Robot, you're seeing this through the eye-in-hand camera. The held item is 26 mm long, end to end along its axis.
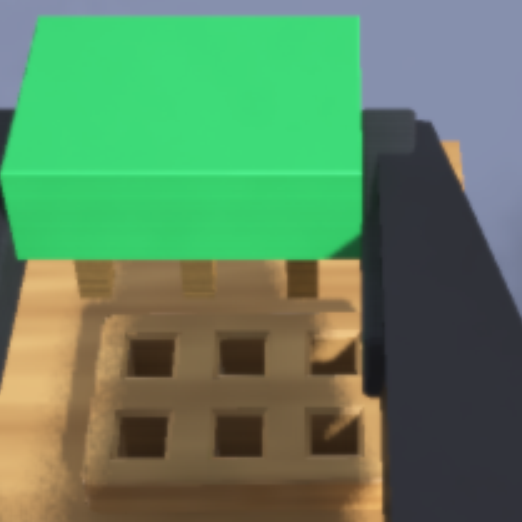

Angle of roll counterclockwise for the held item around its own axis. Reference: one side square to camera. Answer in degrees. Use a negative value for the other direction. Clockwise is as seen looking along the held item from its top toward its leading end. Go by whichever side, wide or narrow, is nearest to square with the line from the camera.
-8
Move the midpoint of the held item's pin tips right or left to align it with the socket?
right
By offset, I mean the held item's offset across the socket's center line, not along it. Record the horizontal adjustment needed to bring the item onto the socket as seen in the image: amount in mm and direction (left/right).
3.0 mm right
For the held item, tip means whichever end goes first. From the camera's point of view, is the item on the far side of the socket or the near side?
The far side
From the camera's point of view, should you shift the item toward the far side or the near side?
The near side
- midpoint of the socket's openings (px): (240, 392)
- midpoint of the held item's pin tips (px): (203, 246)
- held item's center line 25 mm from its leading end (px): (190, 94)
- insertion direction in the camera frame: [0.00, 0.76, 0.65]
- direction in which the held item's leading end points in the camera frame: [0.00, 0.76, 0.65]
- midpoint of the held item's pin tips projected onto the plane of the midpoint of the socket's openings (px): (214, 364)
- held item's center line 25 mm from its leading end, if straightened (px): (190, 94)
